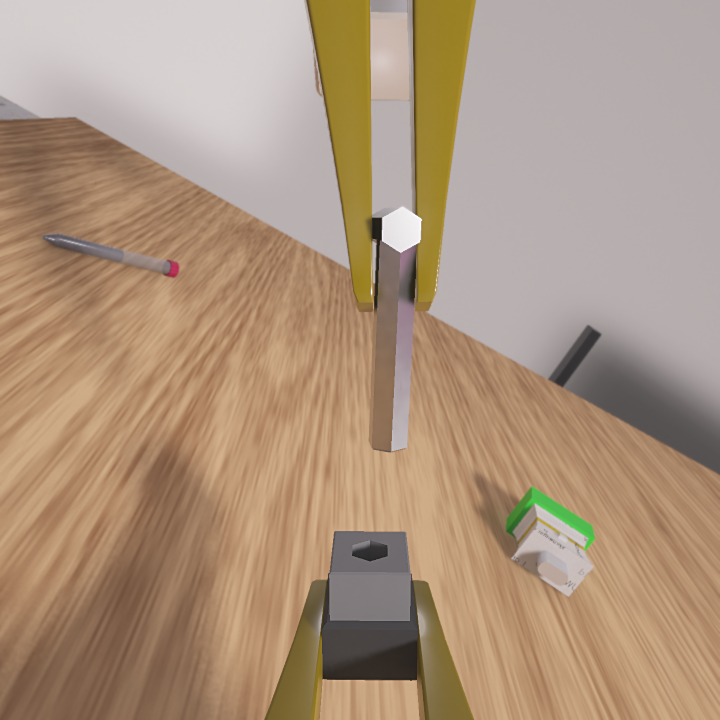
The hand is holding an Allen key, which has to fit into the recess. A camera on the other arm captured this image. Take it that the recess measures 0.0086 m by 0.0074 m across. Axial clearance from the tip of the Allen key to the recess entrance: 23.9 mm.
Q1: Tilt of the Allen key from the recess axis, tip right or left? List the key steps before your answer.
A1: Tip at (387, 446)
30 mm back along its center line: (394, 294)
If it were straight, that would be at (388, 294)
The difference has a component of 5.5 px right
At about 5.38 px/mm, that's 5.5 / 5.38 = 1.0 mm
Its back end leans asin(1.0 / 30) = 2° that way, so its tip points left
Final answer: Left
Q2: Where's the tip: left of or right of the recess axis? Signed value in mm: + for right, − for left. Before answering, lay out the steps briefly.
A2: Tip at (387, 446), recess at (370, 550)
Gap along the axis ≈ 23.9 mm
Pushed straight in, it lands at (386, 556)
Its miss has a component of 16.4 px right
Scale that way ≈ 4.84 px/mm
Offset = 16.4 / 4.84 = 3.4 mm
Final answer: 3.4
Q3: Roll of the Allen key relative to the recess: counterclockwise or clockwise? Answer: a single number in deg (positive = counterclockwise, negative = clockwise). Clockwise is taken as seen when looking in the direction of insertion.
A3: 9
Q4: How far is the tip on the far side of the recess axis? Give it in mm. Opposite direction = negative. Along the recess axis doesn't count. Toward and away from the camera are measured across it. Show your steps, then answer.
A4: Tip at (387, 446), recess at (370, 550)
Gap along the axis ≈ 23.9 mm
Pushed straight in, it lands at (386, 556)
Its miss has a component of 5.5 px toward the camera
Scale that way ≈ 2.53 px/mm
Offset = 5.5 / 2.53 = 2.2 mm
Final answer: -2.2
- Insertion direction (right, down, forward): [0.00, 0.97, 0.24]
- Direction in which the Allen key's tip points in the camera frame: [-0.03, 0.98, 0.21]
